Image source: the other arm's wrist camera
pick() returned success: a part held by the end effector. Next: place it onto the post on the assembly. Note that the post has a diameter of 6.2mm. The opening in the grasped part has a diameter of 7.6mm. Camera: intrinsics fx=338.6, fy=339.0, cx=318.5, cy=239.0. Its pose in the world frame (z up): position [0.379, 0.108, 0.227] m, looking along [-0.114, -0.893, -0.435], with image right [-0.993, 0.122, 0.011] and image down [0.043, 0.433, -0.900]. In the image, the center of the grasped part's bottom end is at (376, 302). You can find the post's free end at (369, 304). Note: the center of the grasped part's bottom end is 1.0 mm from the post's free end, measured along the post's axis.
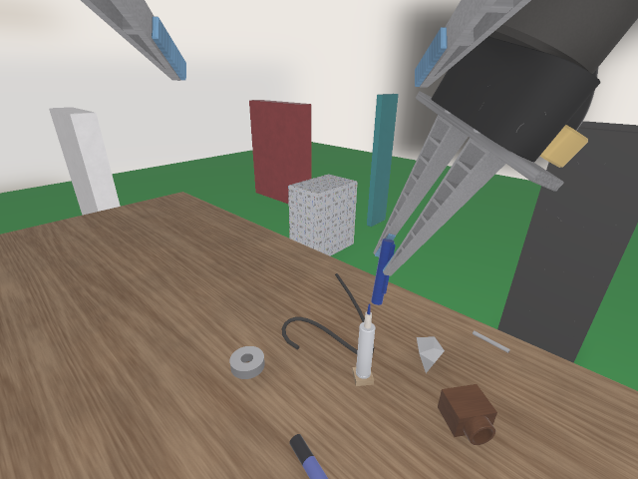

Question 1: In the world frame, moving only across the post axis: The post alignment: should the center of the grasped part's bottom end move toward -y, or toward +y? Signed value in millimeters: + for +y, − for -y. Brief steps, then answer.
Move to the right ≈ -5.7 mm, along [-0.95, 0.32, 0.00]
Move away from the viewer ≈ -3.0 mm, along [-0.32, -0.95, 0.00]
y: -5.7 × 0.32 + -3.0 × -0.95 = 1.0 mm
Final answer: 1.0
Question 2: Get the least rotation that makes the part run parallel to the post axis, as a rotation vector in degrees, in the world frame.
[-8, 7, 0]
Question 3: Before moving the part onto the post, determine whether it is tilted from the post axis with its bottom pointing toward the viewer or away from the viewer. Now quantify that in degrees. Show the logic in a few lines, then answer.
If it were straight, the part would be seen about 54° from end-on
It's seen about 64° from end-on
Its top leans 64 - 54 = 10° away from the viewer, so its bottom points toward the viewer
Final answer: 10° toward
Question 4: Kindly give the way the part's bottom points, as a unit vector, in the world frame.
[0.13, 0.14, -0.98]
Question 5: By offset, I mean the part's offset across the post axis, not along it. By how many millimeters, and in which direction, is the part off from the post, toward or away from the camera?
3.0 mm away from the camera
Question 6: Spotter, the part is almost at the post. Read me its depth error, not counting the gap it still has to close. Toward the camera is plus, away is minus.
-3.0 mm
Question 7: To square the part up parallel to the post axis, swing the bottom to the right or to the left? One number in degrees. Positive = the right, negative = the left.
4
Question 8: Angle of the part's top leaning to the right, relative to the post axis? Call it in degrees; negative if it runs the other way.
4
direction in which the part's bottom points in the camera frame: [-0.12, 0.95, 0.29]
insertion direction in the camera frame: [-0.01, 0.90, 0.44]
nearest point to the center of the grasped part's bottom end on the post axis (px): (369, 303)
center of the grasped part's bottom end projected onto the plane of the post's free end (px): (376, 303)
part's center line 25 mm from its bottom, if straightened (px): (379, 277)
